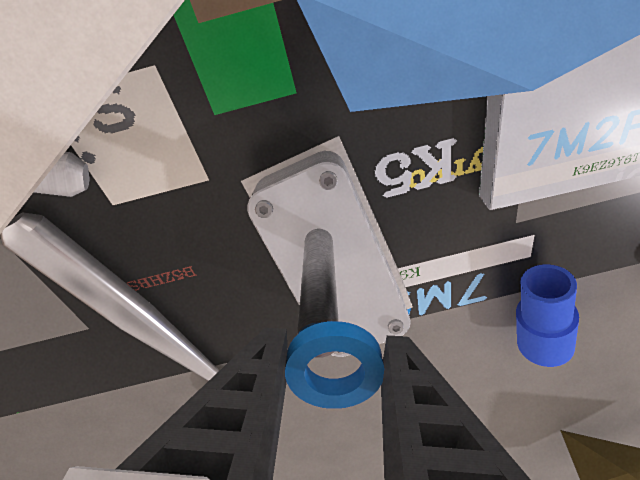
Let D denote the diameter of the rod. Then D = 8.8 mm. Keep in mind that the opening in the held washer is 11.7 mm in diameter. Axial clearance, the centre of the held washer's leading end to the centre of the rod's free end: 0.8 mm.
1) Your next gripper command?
Tilt the held washer's back end 4° toward the viewer, pivoting on its leading end. Move the held washer 3.1 mm to the left and 3.8 mm toward the viewer. Then guide it straight on.
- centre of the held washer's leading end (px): [334, 357]
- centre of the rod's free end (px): [318, 340]
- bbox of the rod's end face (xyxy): [296, 322, 340, 357]
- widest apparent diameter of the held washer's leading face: 95 px
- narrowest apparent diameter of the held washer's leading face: 71 px
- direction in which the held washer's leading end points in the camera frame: [0.00, -0.47, 0.88]
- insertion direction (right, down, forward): [0.00, -0.41, 0.91]
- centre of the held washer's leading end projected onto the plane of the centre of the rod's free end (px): [333, 355]
